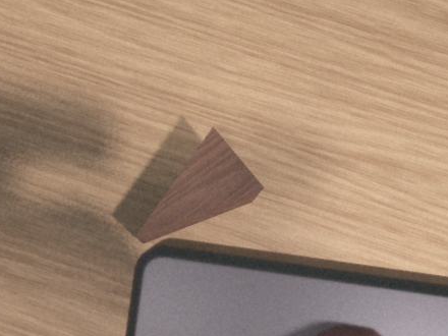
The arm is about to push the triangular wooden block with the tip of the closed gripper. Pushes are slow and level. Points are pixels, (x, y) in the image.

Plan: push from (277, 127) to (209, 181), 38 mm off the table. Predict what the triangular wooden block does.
It slides along with almost no turn.

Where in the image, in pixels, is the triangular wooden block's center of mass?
(202, 191)

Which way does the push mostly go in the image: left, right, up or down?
left
